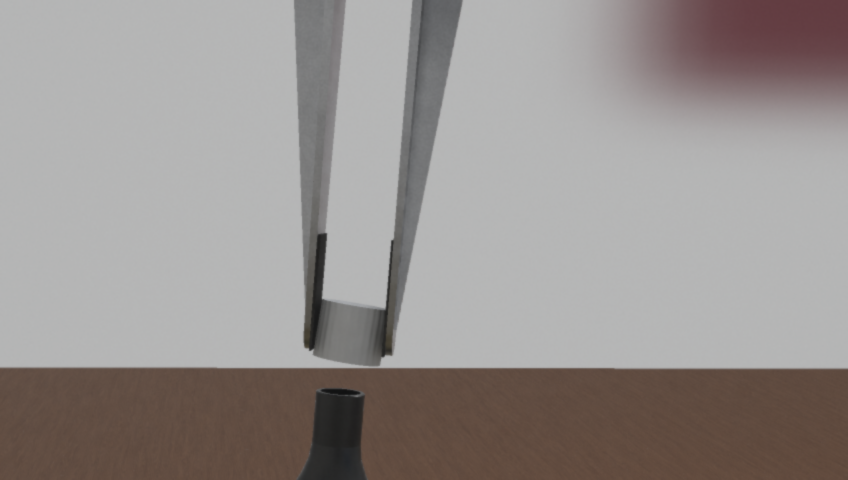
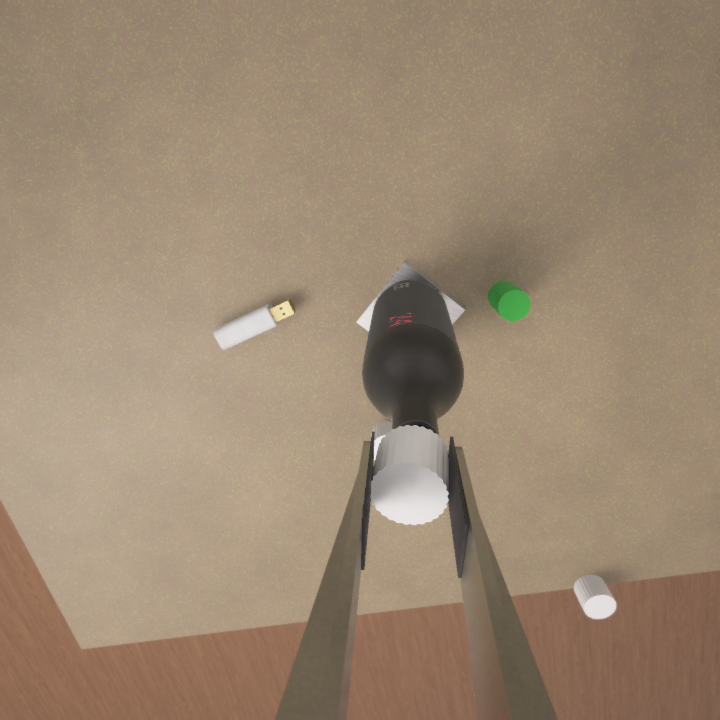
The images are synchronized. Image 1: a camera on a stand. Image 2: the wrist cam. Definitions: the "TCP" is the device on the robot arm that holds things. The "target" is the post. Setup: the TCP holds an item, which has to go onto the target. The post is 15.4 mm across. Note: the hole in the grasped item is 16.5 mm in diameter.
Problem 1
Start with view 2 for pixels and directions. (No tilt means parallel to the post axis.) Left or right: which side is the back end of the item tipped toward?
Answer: Left
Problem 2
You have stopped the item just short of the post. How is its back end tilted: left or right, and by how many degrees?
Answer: Left, 5°
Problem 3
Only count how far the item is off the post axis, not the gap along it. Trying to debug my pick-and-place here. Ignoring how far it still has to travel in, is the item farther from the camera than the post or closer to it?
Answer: Closer
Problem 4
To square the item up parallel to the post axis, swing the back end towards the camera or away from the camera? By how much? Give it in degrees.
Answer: towards, 2 degrees
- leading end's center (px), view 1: (346, 360)
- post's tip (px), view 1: (340, 391)
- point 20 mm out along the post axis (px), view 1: (345, 328)
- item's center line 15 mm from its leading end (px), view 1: (354, 312)
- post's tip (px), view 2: (415, 441)
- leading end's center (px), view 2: (412, 454)
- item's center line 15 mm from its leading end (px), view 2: (409, 488)
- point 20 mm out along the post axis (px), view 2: (417, 480)
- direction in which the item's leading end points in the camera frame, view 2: [0.17, -0.43, 0.89]
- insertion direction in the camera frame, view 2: [0.08, -0.39, 0.92]
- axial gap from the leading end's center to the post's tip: 10 mm
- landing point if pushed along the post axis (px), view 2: (412, 436)
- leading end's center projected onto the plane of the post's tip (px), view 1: (343, 392)
